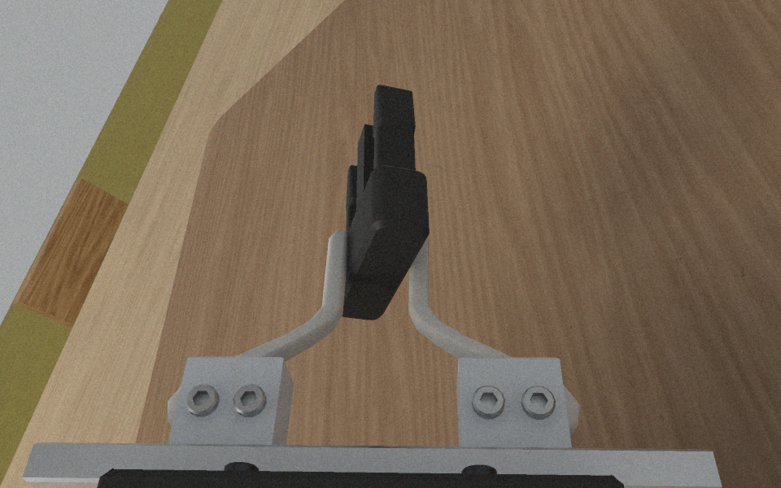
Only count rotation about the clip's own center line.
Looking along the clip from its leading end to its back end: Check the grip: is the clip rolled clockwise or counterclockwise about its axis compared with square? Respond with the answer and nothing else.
Counterclockwise
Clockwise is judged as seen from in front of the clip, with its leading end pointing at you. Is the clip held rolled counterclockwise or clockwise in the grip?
Counterclockwise
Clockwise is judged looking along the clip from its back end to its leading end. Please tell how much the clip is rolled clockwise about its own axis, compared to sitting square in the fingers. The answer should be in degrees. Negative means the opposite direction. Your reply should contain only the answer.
18.4
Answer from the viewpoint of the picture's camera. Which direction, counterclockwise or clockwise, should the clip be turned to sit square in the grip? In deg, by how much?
Counterclockwise, 18.4°
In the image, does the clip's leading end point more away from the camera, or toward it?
Away
